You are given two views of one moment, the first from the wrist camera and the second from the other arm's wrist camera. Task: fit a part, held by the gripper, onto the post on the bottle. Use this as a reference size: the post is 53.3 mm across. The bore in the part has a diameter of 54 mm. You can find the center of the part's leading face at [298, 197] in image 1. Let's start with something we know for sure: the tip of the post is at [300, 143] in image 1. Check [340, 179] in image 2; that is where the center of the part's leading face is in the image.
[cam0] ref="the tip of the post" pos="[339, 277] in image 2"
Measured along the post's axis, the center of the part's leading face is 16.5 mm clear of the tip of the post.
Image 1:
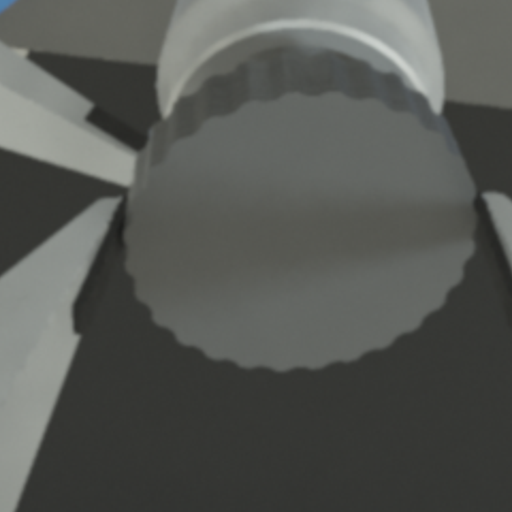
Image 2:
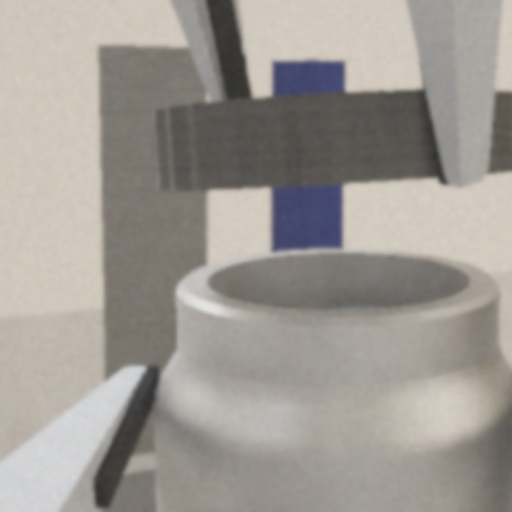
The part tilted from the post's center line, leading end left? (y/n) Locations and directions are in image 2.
no
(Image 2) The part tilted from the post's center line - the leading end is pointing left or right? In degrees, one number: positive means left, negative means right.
-3
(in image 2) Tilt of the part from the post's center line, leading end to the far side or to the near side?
near side
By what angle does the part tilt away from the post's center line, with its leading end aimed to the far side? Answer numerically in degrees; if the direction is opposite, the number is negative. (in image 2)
-5
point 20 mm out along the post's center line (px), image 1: [298, 208]
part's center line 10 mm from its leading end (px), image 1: [304, 234]
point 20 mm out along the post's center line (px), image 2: [339, 158]
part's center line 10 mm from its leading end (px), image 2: [337, 119]
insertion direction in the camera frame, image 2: [-0.01, 0.99, 0.14]
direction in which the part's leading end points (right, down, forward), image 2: [0.06, 1.00, 0.05]
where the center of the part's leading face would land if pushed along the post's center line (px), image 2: [340, 277]
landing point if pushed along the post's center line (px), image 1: [300, 144]
